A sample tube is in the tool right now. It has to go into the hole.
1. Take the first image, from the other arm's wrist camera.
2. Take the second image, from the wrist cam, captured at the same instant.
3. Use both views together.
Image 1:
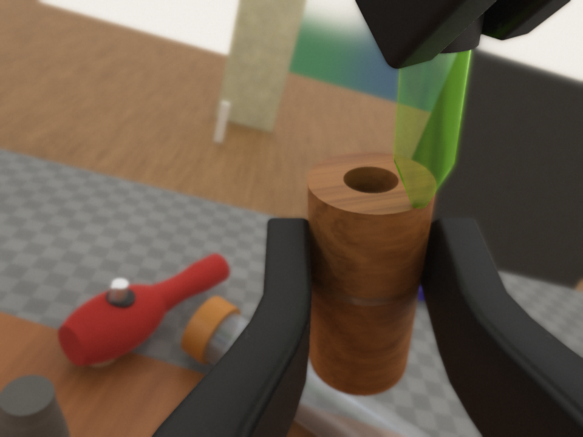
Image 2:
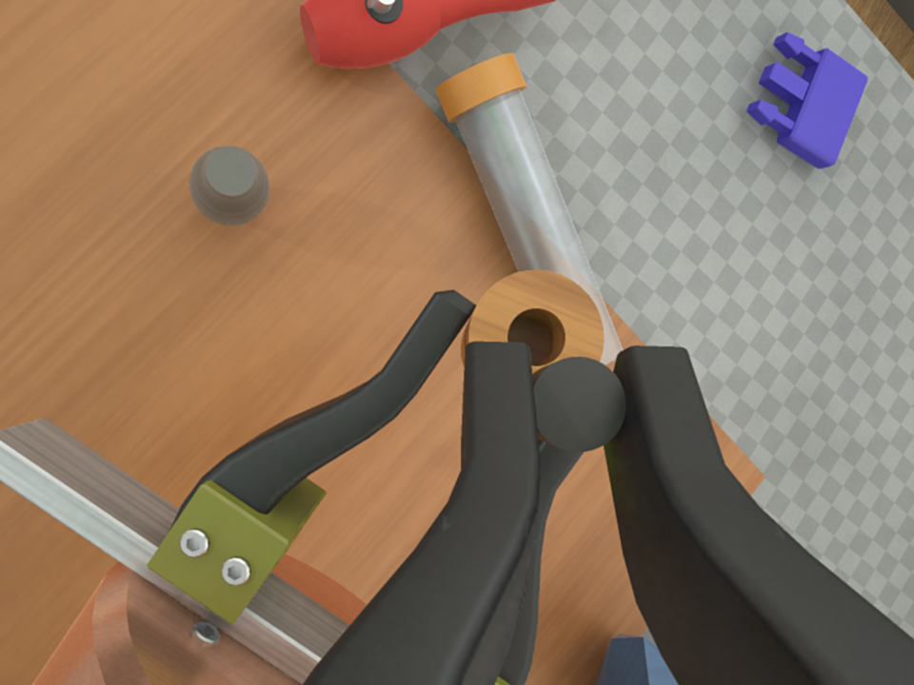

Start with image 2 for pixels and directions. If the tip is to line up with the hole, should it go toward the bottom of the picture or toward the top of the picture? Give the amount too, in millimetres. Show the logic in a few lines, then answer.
Tip at [537, 404], hole at [536, 337]
Gap along the axis ≈ 0.2 mm
Pushed straight in, it lands at [537, 404]
Its miss has a component of 67.3 px toward the bottom of the picture
Scale that way ≈ 6.33 px/mm
Offset = 67.3 / 6.33 = 10.6 mm
Answer: up, 10.6 mm

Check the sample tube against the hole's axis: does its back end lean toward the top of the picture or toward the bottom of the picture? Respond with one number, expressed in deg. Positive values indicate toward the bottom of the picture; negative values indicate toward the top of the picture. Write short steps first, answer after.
Tip at [537, 404]
30 mm back along its center line: [568, 404]
If it were straight, that would be at [572, 412]
The difference has a component of 8.2 px toward the top of the picture
At about 8.6 px/mm, that's 8.2 / 8.6 = 1.0 mm
Its back end leans asin(1.0 / 30) = 2° that way, so its tip points toward the bottom of the picture
Answer: -2

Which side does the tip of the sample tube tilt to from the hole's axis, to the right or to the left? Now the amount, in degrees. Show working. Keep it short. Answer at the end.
Tip at [537, 404]
30 mm back along its center line: [568, 404]
If it were straight, that would be at [572, 412]
The difference has a component of 3.8 px to the left
At about 8.54 px/mm, that's 3.8 / 8.54 = 0.4 mm
Its back end leans asin(0.4 / 30) = 1° that way, so its tip points to the right
Answer: right, 1°
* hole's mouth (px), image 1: [370, 179]
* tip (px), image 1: [418, 205]
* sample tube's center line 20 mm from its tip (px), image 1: [432, 73]
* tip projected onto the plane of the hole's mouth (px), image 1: [418, 206]

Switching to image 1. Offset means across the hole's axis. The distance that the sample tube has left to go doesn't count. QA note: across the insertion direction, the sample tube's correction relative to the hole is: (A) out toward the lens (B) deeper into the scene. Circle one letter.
B

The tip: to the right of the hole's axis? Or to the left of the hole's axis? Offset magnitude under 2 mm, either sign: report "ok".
right

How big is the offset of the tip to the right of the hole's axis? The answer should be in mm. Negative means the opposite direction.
8.0
